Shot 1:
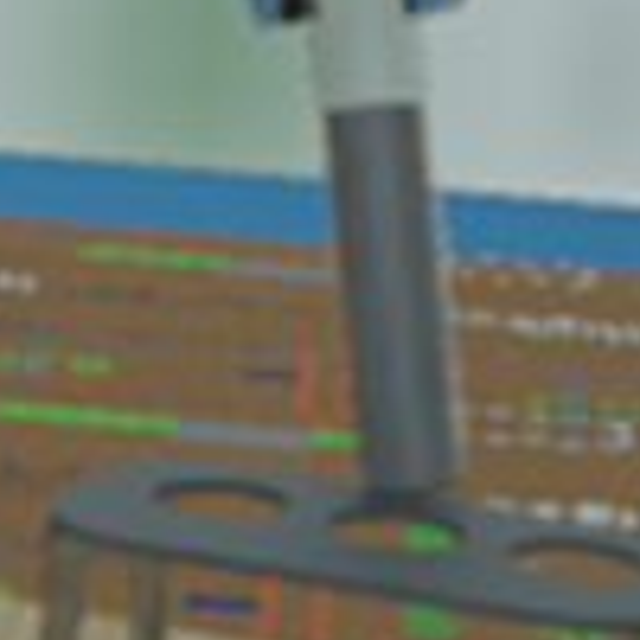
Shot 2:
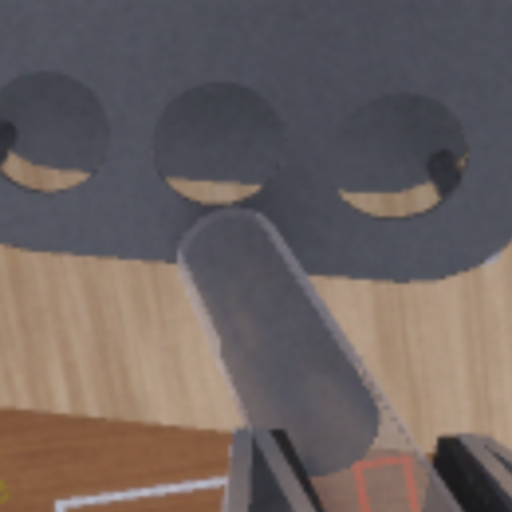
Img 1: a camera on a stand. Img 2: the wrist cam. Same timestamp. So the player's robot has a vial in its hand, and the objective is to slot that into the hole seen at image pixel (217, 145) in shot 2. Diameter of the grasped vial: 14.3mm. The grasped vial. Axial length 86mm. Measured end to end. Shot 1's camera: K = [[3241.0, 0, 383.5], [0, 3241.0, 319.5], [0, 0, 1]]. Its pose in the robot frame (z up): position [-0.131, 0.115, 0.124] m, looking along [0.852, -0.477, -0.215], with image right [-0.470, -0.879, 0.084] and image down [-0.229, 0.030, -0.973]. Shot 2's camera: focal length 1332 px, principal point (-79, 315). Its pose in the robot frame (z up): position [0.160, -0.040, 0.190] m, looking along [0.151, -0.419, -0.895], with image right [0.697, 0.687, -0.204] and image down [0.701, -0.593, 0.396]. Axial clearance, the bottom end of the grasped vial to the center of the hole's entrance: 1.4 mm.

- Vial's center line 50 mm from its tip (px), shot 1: (371, 91)
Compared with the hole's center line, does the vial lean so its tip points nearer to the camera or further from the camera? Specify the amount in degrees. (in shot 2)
Nearer, 1.3°
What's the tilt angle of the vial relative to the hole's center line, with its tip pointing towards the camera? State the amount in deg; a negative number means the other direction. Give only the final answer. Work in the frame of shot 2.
+1.3
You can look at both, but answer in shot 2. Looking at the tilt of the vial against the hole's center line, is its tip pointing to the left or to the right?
Left
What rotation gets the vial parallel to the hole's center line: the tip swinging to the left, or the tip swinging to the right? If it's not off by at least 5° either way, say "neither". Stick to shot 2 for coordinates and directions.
Right
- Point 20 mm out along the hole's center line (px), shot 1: (410, 368)
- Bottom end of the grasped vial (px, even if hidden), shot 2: (227, 254)
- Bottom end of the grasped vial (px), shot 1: (411, 486)
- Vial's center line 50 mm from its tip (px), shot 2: (325, 435)
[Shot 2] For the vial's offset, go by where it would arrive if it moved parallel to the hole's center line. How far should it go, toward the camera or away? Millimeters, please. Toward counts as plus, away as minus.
+15 mm
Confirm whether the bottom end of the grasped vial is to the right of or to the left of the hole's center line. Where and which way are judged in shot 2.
Right
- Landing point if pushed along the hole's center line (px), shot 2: (227, 250)
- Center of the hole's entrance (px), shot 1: (396, 528)
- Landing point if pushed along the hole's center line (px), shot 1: (410, 496)
